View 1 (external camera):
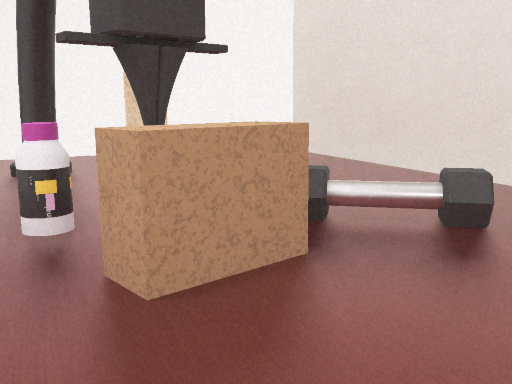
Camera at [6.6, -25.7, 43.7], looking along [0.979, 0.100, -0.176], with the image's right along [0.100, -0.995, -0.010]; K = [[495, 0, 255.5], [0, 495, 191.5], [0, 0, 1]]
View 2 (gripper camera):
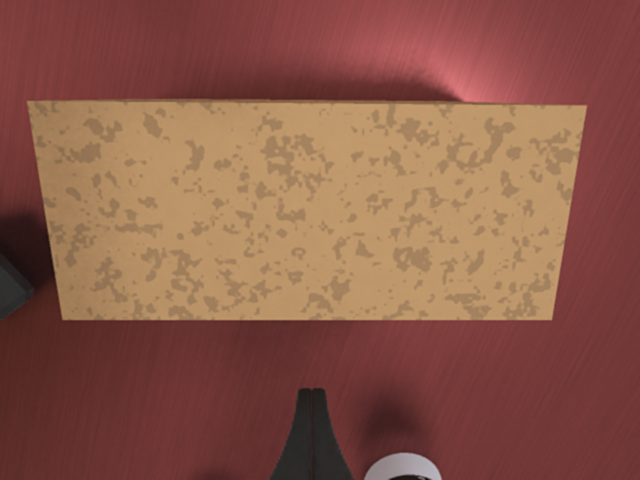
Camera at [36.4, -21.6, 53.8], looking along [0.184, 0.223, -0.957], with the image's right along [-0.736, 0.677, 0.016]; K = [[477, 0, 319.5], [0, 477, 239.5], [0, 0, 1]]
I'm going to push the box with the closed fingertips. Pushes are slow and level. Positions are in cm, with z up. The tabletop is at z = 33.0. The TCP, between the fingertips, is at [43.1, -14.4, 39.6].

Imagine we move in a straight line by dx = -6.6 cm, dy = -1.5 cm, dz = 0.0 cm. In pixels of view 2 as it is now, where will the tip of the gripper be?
[433, 236]

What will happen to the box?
It slides, and turns counterclockwise by about 15° (seen from above).

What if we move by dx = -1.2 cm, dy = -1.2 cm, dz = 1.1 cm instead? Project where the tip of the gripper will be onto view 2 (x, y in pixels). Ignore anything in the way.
[312, 367]

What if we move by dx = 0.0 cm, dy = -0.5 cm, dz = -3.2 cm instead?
[302, 338]
